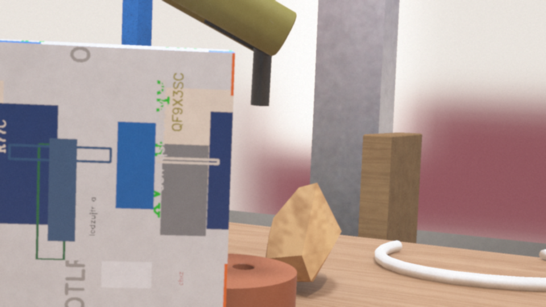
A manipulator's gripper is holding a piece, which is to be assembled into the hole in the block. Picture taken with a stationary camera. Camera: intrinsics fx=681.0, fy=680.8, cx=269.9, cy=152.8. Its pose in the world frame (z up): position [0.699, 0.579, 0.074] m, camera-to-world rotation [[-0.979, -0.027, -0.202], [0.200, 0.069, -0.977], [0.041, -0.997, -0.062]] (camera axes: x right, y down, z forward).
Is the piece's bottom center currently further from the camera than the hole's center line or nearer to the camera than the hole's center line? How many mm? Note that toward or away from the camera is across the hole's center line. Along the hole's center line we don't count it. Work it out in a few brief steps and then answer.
Bottom at (259, 105), hole at (243, 266)
Gap along the axis ≈ 57.4 mm
Pushed straight in, it lands at (253, 266)
Its miss has a component of 0.4 px further from the camera
Scale that way ≈ 0.64 px/mm
Offset = 0.4 / 0.64 = 0.6 mm
So: 0.6 mm further
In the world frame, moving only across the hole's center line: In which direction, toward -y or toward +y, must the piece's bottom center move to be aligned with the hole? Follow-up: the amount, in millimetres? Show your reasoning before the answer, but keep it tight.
Move to the right ≈ -3.6 mm, along [-0.98, 0.18, 0.00]
Move further from the camera ≈ -0.7 mm, along [-0.18, -0.98, 0.00]
y: -3.6 × 0.18 + -0.7 × -0.98 = 0.0 mm
So: 0.0 mm
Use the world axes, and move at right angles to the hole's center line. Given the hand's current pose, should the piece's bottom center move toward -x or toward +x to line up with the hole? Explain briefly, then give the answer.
Move to the right ≈ -3.6 mm, along [-0.98, 0.18, 0.00]
Move further from the camera ≈ -0.7 mm, along [-0.18, -0.98, 0.00]
x: -3.6 × -0.98 + -0.7 × -0.18 = 3.7 mm
So: +x
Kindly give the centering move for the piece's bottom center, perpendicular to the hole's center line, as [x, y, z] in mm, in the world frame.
[3.7, 0.0, 0.0]
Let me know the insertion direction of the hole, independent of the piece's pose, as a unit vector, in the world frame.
[0.00, 0.00, -1.00]
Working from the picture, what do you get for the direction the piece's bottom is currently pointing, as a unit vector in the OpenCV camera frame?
[-0.06, 0.99, 0.13]
